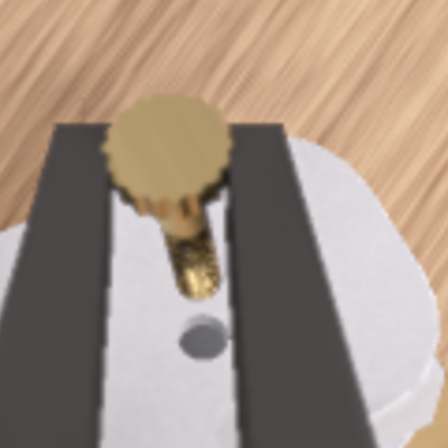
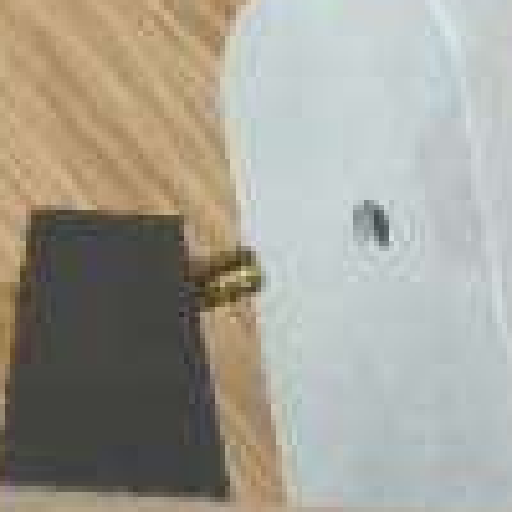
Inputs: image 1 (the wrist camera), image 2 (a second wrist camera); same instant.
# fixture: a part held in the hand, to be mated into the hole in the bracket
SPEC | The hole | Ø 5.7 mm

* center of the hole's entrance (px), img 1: [203, 337]
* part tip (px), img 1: [198, 280]
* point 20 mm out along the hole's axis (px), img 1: [206, 248]
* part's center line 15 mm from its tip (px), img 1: [181, 206]
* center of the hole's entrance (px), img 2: [371, 228]
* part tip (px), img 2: [249, 269]
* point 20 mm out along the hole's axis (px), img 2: [207, 261]
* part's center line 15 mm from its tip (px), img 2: [115, 316]
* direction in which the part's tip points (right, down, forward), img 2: [0.85, -0.24, 0.47]
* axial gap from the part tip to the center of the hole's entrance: 0.016 m
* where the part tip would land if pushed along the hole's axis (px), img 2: [382, 241]
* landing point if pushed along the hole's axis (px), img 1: [196, 352]
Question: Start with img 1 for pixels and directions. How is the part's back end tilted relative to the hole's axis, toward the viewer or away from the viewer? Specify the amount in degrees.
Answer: 0.4 degrees toward
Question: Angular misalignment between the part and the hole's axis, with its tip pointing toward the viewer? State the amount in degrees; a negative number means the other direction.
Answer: -0.4
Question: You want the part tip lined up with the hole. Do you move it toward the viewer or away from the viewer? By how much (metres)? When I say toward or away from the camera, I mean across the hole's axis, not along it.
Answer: 0.002 m away
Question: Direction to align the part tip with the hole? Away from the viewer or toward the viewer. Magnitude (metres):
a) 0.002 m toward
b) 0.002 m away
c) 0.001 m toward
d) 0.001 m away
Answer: b
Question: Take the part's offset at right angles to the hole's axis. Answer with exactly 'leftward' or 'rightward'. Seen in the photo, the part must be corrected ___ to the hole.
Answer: rightward
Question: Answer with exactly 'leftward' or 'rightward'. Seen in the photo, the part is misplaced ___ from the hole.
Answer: leftward
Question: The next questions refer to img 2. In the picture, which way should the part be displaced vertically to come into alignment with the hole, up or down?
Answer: Up
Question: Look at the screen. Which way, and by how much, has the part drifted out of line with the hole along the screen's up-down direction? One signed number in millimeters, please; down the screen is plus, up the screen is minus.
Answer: +2 mm
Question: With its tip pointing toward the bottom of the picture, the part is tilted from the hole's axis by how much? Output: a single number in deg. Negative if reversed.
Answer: -6.3
